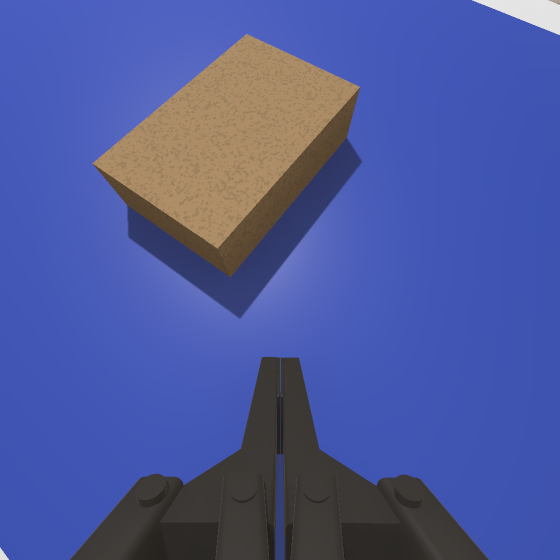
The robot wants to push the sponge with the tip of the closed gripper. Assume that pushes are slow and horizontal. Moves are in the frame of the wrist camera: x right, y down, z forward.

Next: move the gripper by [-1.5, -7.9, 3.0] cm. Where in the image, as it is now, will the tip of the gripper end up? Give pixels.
[244, 174]

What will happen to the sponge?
It slides, and turns clockwise by about 15° (seen from above).
